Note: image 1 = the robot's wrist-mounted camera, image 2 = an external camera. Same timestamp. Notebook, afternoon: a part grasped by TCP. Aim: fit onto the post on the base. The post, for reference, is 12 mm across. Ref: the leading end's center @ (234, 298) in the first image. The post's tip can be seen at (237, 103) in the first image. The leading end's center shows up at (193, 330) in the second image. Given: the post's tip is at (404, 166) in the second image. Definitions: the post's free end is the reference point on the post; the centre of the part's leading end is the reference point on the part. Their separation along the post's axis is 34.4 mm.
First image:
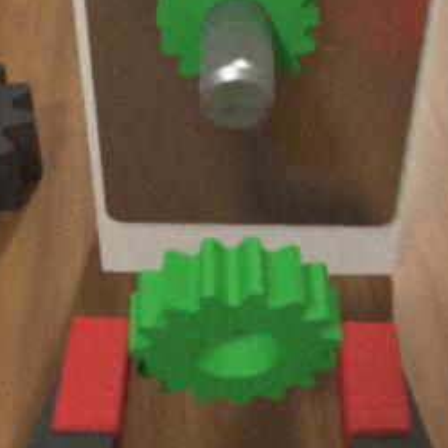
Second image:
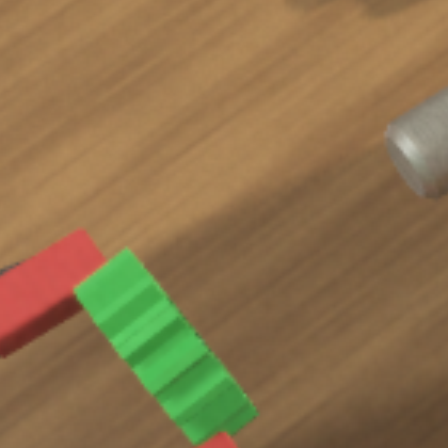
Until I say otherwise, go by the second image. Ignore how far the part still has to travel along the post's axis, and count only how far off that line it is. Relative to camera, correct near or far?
Near

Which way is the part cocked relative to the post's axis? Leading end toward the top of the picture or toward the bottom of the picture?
up

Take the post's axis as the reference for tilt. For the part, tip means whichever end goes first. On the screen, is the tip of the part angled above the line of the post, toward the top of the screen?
Yes

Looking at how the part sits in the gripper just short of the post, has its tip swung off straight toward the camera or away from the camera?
Its tip has swung 8° toward the camera.

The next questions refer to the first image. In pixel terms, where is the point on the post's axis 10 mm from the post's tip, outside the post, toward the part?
(237, 141)

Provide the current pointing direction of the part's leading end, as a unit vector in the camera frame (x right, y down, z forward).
[-0.06, -0.80, 0.59]

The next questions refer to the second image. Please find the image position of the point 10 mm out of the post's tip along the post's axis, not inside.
(341, 206)

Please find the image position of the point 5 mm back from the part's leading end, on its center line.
(163, 354)

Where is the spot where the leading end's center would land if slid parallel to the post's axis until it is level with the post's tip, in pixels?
(407, 194)

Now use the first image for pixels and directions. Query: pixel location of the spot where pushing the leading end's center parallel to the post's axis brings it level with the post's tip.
(235, 147)
